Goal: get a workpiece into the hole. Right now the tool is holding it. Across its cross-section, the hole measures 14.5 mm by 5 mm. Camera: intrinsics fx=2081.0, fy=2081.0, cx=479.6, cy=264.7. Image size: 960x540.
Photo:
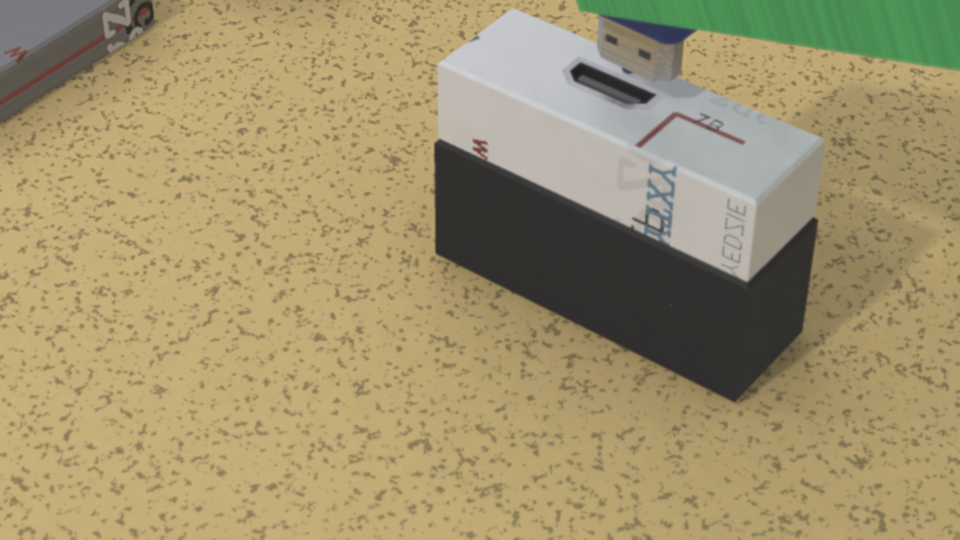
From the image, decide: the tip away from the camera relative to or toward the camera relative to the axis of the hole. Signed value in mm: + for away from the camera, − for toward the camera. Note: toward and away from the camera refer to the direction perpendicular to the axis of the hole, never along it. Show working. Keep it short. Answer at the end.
Tip at (635, 64), hole at (609, 85)
Gap along the axis ≈ 5.8 mm
Pushed straight in, it lands at (633, 95)
Its miss has a component of 8.1 px toward the camera
Scale that way ≈ 3.77 px/mm
Offset = 8.1 / 3.77 = 2.1 mm
Answer: -2.1

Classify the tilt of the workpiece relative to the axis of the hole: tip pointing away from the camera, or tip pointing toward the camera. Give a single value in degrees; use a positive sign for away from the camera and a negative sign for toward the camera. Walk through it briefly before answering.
If it were straight, the workpiece would be seen about 55° from end-on
It's seen about 56° from end-on
Its upper end leans 56 - 55 = 1° away from the camera, so its tip points toward the camera
Answer: -1

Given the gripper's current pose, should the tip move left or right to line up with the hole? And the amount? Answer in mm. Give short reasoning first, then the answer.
Tip at (635, 64), hole at (609, 85)
Gap along the axis ≈ 5.8 mm
Pushed straight in, it lands at (633, 95)
Its miss has a component of 24.2 px right
Scale that way ≈ 6.46 px/mm
Offset = 24.2 / 6.46 = 3.7 mm
Answer: 3.7 mm left

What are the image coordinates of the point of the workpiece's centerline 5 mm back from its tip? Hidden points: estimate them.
(637, 36)

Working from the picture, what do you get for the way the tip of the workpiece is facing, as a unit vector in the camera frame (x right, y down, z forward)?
[-0.01, 0.77, 0.64]

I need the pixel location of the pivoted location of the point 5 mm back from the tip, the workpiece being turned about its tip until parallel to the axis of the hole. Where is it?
(636, 37)

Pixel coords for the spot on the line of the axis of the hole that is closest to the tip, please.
(611, 54)
